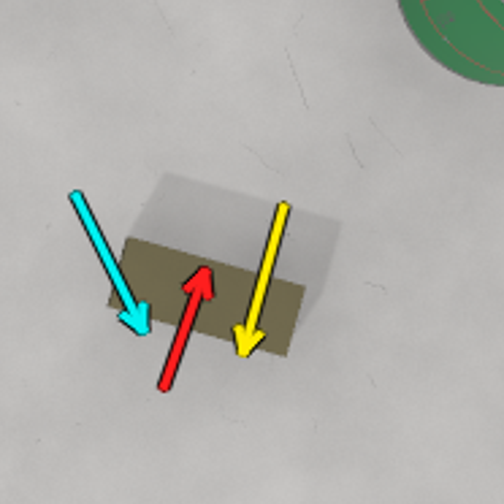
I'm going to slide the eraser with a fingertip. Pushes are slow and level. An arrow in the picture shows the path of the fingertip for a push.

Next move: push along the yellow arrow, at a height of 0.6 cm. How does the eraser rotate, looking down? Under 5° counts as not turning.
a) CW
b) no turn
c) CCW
a
